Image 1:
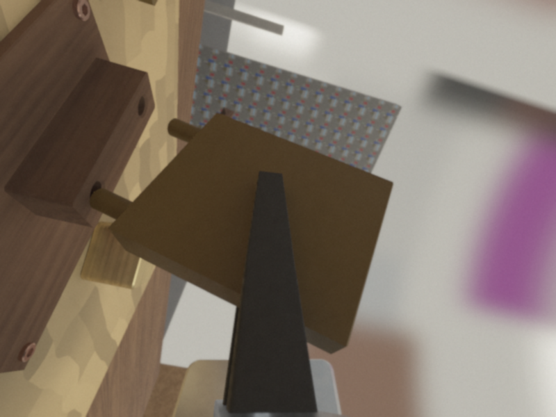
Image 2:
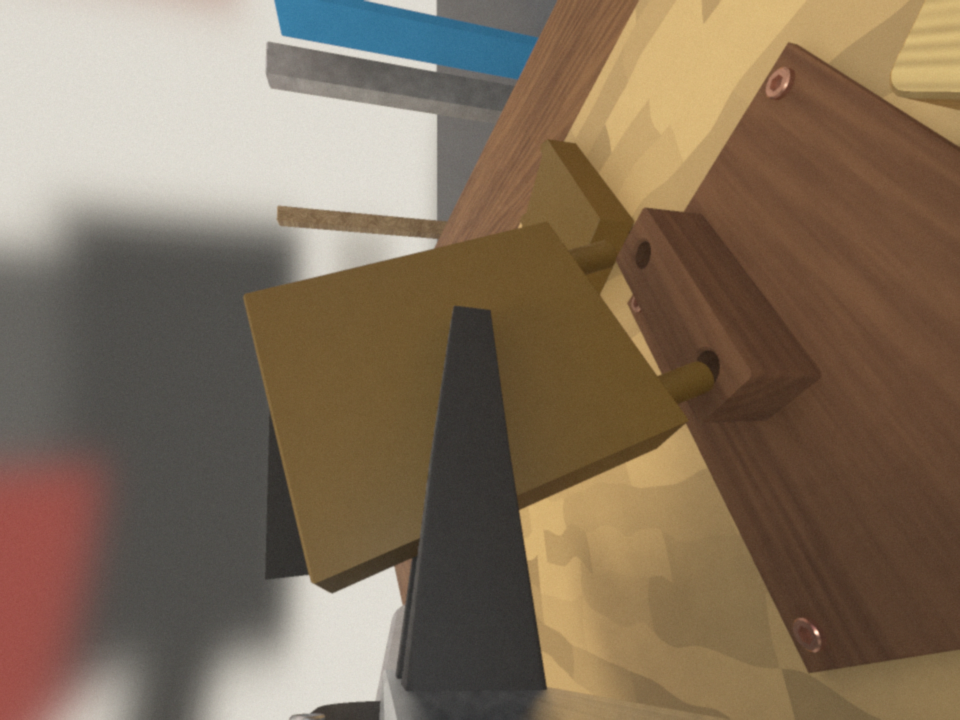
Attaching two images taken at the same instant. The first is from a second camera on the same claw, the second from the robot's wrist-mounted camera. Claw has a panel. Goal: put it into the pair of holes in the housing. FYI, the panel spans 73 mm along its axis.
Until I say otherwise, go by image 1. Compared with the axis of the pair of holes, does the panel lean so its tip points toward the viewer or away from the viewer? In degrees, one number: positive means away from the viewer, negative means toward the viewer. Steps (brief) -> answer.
If it were straight, the panel would be seen about 70° from end-on
It's seen about 54° from end-on
Its tail end leans 70 - 54 = 16° toward the viewer, so its tip points away from the viewer
Answer: 16
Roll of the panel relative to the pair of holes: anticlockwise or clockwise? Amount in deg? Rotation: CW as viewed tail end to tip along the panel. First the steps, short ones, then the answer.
Across its tip, its midline runs from [89, 205] to [177, 121]
Matched to the pair of holes, that would run from [92, 209] to [176, 116]
So it's rolled about 6° clockwise
Answer: clockwise, 6 degrees
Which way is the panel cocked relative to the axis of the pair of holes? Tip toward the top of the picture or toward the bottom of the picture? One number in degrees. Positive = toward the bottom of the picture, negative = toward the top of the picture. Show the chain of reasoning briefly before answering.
Tip at [138, 158]
50 mm back along its center line: [288, 224]
If it were straight, that would be at [295, 198]
The difference has a component of 25.0 px toward the bottom of the picture
At about 3.3 px/mm, that's 25.0 / 3.3 = 7.6 mm
Its tail end leans asin(7.6 / 50) = 9° that way, so its tip points toward the top of the picture
Answer: -9
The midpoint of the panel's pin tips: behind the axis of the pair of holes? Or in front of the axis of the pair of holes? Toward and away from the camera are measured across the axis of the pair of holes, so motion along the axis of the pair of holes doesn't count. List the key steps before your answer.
Image 1: tip at [138, 158], pair of holes at [122, 145]
Image 2: tip at [652, 309], pair of holes at [669, 305]
Let g be the gap along the axis, d the offset away from image 1's camera, and s the offset downward in image 1
s ≈ 2.5 mm
In image 1 it looks 4.9 mm out along the axis: 0.92 g + 0.39 d - 0.01 s = 4.9
In image 2 it looks 1.1 mm across the axis (down is positive): -0.98 d + 0.2 s = 1.1
Solving: g = 5.6 mm, d = -0.6 mm
Answer: in front
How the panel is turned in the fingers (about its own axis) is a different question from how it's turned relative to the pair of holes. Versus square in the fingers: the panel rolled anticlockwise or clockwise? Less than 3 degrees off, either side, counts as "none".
none
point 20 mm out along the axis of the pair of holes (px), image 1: [188, 162]
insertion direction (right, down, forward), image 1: [-0.96, -0.24, -0.12]
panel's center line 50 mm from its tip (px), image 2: [421, 386]
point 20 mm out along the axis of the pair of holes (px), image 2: [584, 300]
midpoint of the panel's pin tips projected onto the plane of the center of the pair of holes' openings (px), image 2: [675, 311]
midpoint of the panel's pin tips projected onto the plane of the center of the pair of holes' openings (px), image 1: [119, 153]
